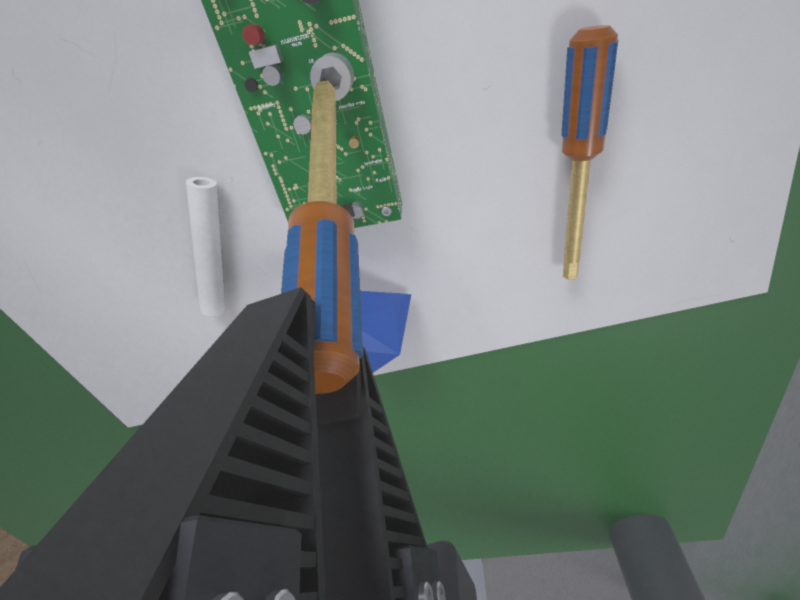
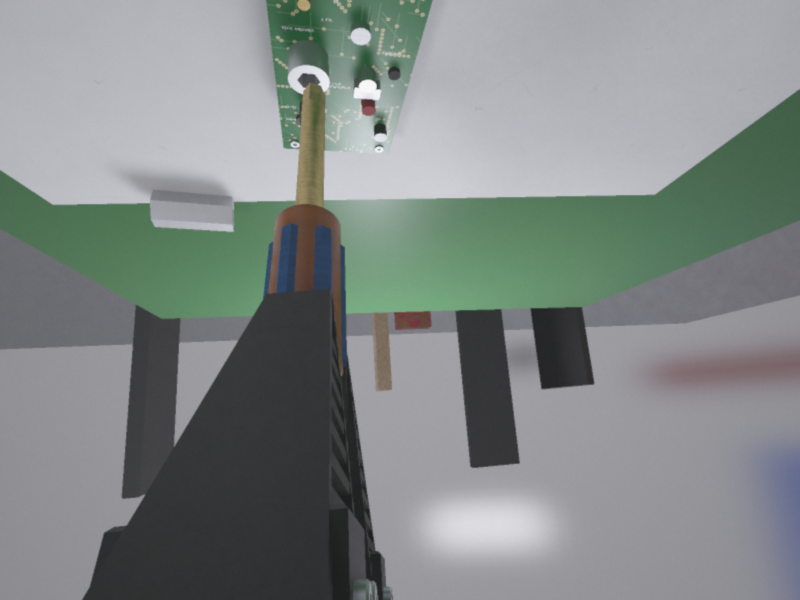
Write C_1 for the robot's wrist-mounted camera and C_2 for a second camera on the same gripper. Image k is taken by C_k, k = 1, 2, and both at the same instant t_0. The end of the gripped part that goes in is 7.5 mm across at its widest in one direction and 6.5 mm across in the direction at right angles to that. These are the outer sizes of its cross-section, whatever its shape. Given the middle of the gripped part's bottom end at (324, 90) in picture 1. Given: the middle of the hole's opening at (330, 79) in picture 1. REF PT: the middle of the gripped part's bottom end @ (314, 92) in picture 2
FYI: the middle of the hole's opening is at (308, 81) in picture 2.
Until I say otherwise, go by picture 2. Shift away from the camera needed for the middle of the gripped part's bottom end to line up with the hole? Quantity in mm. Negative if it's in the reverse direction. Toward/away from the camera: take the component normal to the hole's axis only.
2.1

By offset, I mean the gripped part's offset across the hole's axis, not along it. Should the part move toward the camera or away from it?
away

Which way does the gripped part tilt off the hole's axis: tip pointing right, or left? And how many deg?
2° right

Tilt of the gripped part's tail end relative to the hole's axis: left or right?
left

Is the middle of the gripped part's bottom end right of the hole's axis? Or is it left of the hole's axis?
right

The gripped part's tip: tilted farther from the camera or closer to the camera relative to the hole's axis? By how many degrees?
21° farther

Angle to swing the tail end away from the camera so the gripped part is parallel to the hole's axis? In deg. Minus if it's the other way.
21

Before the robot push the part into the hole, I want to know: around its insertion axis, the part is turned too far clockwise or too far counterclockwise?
Too far clockwise

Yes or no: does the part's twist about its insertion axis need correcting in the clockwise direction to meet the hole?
No

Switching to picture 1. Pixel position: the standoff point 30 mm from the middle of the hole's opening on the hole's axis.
(313, 95)

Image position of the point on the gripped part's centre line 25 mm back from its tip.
(323, 134)

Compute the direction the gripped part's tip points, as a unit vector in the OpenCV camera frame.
[-0.09, -0.83, 0.55]

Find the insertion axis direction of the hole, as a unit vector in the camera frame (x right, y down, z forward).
[0.02, -0.59, 0.81]

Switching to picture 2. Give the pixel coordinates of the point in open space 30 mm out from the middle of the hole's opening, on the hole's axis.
(310, 158)

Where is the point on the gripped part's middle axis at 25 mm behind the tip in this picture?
(312, 137)

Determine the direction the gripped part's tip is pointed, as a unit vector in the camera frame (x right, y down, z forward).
[-0.09, -0.83, 0.55]

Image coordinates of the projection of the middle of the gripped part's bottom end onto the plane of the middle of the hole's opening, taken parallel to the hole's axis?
(314, 77)

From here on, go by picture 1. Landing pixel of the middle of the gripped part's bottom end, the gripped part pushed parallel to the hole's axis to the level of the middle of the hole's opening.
(327, 86)
